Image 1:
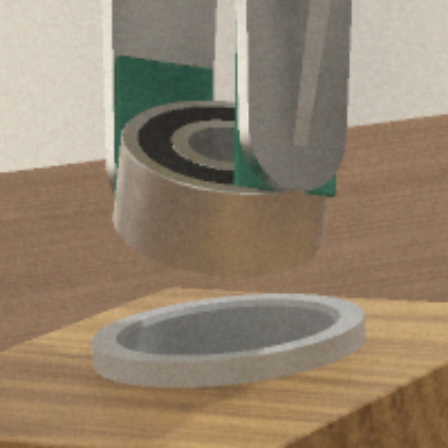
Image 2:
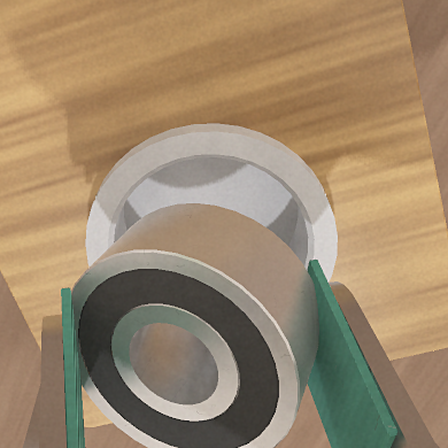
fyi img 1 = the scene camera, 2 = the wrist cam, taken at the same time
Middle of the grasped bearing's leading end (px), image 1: [219, 226]
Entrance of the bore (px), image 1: [228, 326]
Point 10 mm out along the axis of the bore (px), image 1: [223, 276]
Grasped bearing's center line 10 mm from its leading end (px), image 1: [224, 180]
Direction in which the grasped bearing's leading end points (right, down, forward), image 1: [-0.16, 0.90, 0.39]
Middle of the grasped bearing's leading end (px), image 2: [210, 305]
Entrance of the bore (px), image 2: [210, 250]
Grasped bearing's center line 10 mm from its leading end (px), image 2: [190, 337]
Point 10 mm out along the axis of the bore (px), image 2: [210, 275]
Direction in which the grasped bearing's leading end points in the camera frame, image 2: [0.39, -0.36, 0.85]
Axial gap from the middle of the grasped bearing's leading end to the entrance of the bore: 20.1 mm
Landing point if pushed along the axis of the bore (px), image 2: [210, 250]
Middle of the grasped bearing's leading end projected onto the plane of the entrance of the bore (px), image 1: [228, 326]
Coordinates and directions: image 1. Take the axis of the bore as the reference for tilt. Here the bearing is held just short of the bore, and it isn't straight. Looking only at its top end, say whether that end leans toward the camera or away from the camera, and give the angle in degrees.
Toward the camera, 17°
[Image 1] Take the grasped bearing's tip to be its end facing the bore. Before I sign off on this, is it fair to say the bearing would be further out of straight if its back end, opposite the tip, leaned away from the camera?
No
